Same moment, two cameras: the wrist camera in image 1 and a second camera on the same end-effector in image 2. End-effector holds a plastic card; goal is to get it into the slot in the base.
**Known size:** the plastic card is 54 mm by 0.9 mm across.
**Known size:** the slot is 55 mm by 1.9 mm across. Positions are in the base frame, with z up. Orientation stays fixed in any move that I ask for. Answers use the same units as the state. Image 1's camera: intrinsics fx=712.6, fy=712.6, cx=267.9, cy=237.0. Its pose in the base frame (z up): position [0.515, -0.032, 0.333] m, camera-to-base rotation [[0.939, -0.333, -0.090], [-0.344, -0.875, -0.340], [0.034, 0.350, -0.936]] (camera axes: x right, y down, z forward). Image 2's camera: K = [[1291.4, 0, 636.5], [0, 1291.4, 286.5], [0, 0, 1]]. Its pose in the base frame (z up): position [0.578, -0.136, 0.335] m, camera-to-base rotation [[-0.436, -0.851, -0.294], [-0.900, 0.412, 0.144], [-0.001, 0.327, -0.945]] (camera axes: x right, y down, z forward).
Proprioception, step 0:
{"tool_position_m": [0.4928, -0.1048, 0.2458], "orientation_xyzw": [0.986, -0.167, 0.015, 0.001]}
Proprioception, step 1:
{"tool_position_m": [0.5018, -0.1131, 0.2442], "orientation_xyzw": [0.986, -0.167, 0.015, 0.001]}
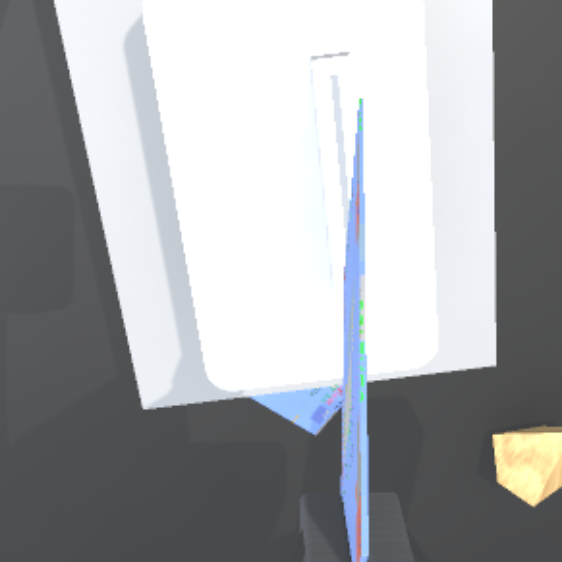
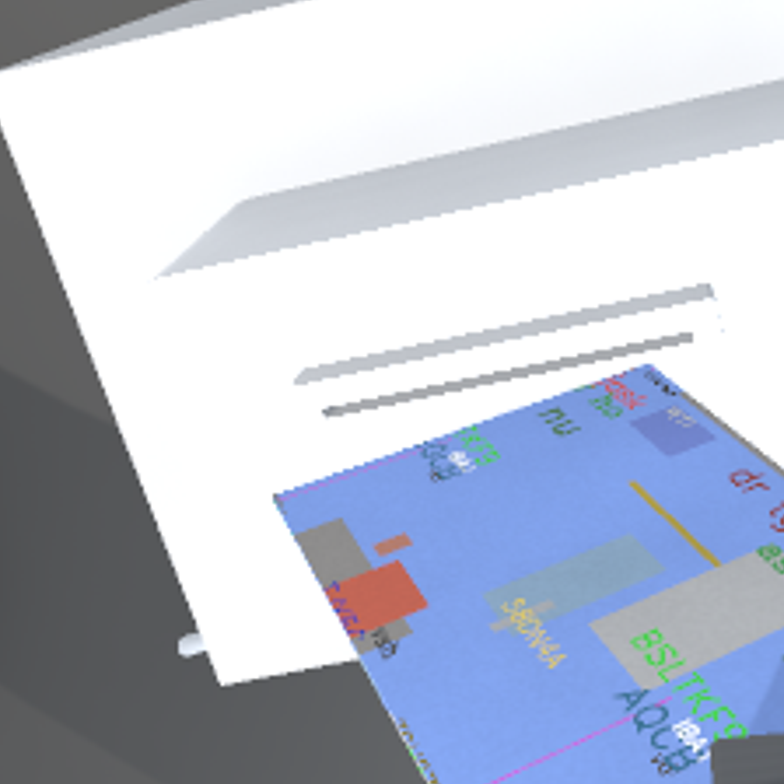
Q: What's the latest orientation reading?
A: [0.986, -0.167, 0.015, 0.001]
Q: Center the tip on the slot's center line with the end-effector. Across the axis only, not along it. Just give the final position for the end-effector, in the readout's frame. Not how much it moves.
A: [0.5011, -0.1161, 0.2442]
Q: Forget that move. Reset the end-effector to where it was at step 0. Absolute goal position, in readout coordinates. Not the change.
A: [0.4928, -0.1048, 0.2458]
